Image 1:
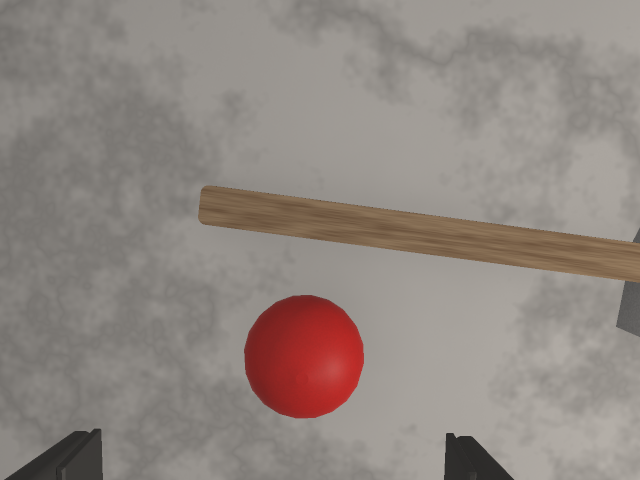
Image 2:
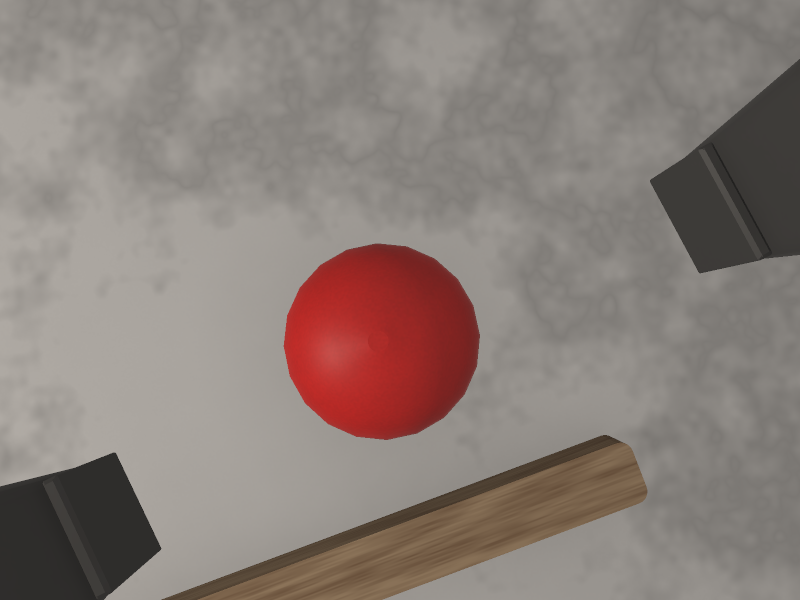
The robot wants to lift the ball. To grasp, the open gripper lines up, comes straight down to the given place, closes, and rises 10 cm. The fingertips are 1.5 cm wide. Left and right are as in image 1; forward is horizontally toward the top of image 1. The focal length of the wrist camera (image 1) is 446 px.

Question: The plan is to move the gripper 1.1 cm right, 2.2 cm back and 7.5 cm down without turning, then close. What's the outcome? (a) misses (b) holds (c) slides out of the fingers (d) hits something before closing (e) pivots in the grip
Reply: c
